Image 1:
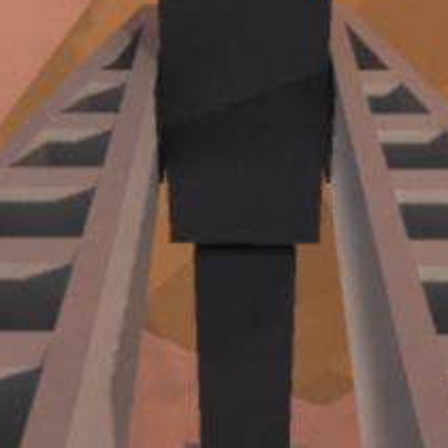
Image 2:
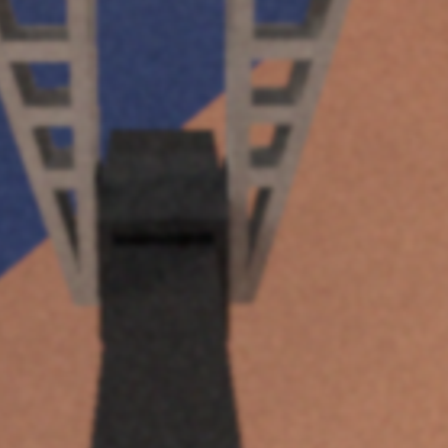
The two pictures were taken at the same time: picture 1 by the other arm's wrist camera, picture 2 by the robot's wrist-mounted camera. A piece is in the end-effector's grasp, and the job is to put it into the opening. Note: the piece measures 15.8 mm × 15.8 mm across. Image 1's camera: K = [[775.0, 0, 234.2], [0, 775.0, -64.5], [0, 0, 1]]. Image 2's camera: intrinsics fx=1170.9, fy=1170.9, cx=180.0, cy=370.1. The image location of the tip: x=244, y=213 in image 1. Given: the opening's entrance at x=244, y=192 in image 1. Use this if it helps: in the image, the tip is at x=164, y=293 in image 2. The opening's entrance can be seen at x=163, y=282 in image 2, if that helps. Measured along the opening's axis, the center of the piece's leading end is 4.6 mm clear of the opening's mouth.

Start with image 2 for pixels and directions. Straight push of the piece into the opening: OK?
Yes. It's lined up and straight, so guide it straight in.
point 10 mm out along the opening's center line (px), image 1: x=244, y=240
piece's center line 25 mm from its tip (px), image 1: x=244, y=323
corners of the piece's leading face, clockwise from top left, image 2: x=117, y=250, x=209, y=249, x=209, y=334, x=119, y=335
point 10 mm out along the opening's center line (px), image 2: x=164, y=303
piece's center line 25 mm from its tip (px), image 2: x=164, y=353
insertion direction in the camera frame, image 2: [-0.02, -0.40, 0.92]
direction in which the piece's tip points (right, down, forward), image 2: [-0.02, -0.40, 0.92]
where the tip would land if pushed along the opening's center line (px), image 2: x=164, y=283
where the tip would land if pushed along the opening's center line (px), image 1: x=244, y=191

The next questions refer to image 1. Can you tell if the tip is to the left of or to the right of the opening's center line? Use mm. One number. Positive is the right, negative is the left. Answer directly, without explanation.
0
